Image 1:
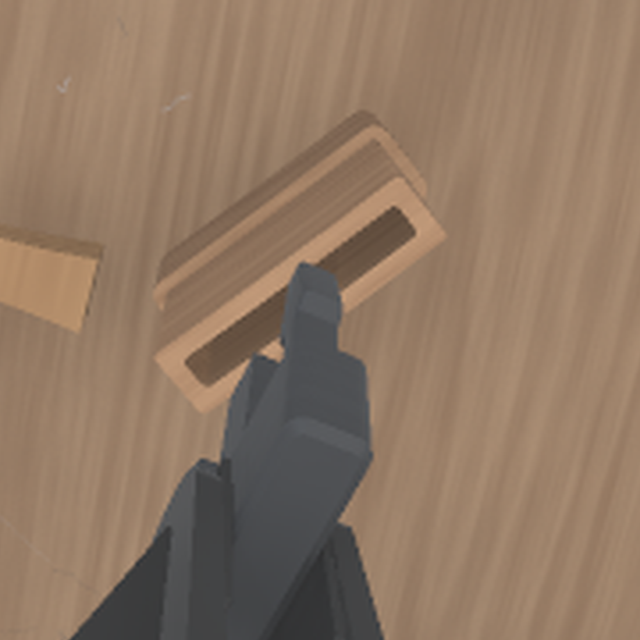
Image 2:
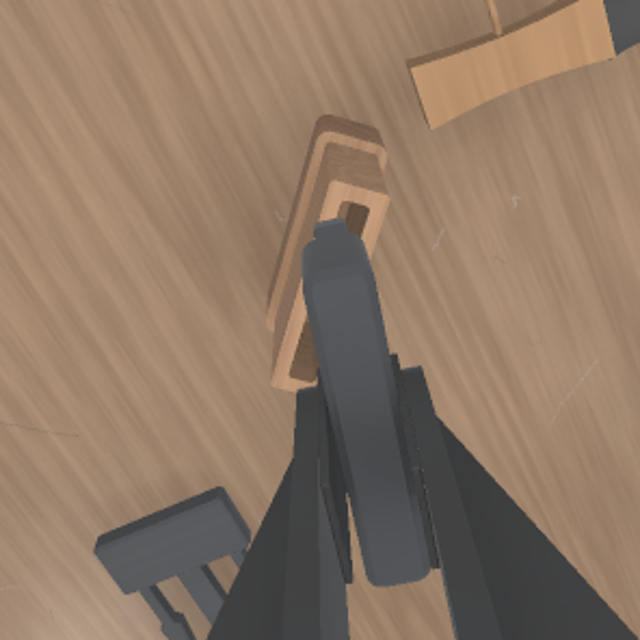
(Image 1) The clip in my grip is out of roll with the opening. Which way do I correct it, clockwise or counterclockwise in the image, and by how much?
Clockwise, by 28°.
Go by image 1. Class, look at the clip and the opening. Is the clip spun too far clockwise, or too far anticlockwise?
anticlockwise
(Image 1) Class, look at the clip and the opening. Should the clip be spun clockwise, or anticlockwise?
clockwise
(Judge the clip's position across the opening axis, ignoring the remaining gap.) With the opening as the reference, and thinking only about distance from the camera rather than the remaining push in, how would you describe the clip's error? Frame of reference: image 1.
Further from the camera than the target
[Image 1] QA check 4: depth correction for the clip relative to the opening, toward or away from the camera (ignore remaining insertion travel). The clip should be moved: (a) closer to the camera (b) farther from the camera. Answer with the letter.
a
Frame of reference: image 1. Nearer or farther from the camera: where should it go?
nearer
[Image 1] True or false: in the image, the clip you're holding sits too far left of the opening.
True
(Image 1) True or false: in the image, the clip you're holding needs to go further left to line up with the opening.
False
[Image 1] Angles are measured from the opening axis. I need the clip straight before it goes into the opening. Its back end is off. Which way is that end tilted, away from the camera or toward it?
Away from the camera.
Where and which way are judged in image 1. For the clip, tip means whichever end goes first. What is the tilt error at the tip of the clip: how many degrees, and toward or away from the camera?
5° toward the camera
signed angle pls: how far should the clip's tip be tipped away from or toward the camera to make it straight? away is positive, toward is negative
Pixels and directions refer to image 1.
+5°
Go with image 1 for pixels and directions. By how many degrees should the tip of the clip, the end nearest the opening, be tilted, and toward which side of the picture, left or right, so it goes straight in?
5° to the left
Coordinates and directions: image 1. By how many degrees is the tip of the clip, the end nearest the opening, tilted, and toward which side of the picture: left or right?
5° to the right
